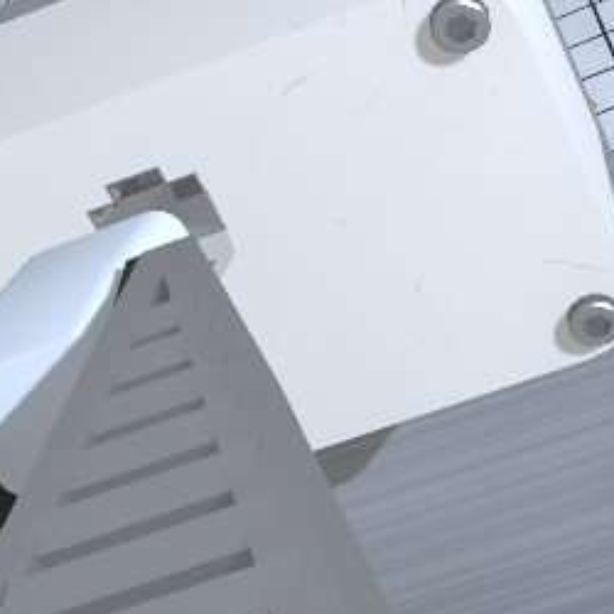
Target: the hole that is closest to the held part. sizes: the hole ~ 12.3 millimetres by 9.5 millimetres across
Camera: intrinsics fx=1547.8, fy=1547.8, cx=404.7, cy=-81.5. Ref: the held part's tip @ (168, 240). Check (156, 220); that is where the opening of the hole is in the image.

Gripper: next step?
Tilt the held part's tail end 10° to the right and 14° further from the camera, pivoting on its tip. Shift the held part 1.6 mm to the left and 8.9 mm further from the camera. Then push it straight in.
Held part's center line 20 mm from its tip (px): (110, 326)
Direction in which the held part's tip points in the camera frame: [0.10, -0.16, 0.98]
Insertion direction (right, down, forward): [-0.01, -0.41, 0.91]
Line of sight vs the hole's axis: 36°
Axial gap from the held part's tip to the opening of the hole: 14.9 mm
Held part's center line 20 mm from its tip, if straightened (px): (139, 382)
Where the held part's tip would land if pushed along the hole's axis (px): (186, 155)
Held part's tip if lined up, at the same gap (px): (136, 309)
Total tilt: 17°
